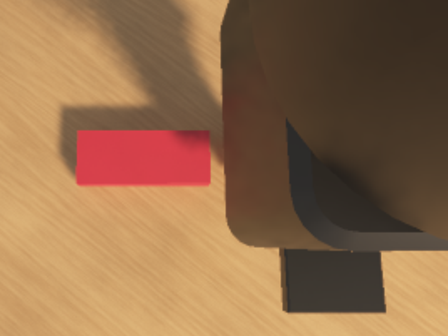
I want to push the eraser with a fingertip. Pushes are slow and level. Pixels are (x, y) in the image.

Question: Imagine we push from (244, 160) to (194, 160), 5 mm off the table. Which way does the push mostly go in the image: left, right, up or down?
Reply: left

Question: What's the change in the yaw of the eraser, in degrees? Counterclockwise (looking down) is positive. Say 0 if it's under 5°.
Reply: 0
